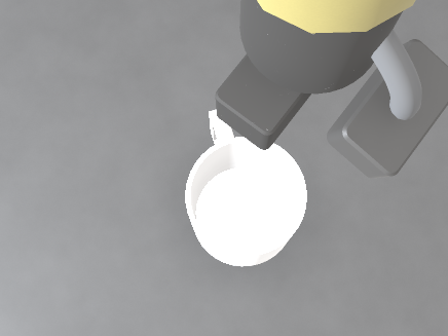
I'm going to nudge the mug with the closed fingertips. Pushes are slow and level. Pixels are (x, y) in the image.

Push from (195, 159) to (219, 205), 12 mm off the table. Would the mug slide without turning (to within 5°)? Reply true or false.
false
